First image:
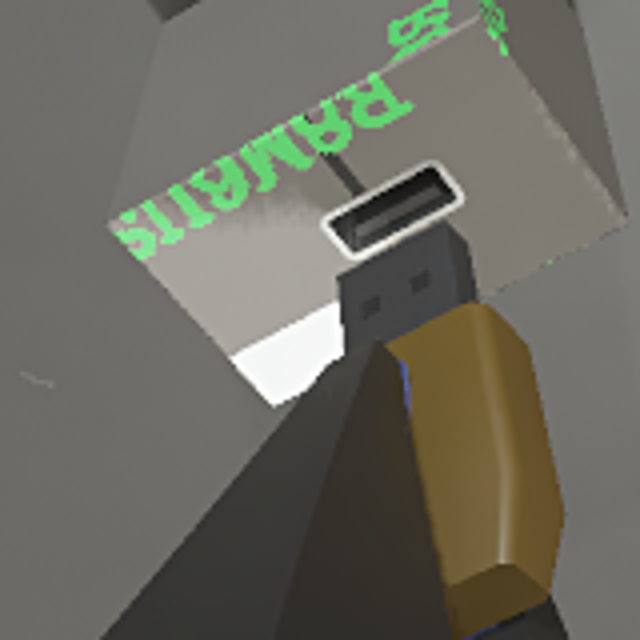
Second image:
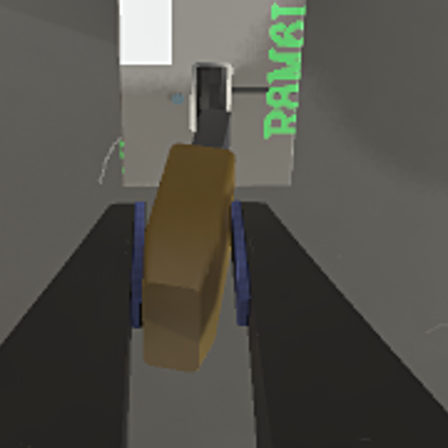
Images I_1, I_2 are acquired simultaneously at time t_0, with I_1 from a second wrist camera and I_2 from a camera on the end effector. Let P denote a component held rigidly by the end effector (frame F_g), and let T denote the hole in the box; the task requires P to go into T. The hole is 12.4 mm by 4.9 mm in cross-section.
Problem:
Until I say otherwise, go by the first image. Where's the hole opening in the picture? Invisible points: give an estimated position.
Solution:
[392, 210]
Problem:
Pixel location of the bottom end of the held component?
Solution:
[402, 258]
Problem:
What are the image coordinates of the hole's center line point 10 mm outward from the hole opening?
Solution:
[392, 276]
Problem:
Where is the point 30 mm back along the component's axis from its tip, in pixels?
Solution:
[443, 561]
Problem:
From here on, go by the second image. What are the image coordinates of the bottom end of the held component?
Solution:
[215, 140]
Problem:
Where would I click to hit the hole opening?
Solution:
[211, 98]
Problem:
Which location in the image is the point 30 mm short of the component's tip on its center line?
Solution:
[177, 299]
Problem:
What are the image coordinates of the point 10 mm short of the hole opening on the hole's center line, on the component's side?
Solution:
[213, 140]
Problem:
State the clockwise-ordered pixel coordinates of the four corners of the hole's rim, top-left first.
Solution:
[196, 66], [227, 66], [225, 128], [195, 129]
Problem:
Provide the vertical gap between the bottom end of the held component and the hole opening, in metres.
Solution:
0.009 m
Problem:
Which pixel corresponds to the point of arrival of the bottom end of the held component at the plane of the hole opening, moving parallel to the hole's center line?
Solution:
[212, 104]
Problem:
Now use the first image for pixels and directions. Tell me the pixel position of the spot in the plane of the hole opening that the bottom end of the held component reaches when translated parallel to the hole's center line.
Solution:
[401, 202]
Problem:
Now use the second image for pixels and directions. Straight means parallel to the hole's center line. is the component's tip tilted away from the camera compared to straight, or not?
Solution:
yes
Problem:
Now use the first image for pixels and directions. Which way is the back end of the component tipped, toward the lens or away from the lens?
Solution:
Away from the lens
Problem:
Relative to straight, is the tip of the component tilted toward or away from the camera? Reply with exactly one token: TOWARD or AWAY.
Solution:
TOWARD
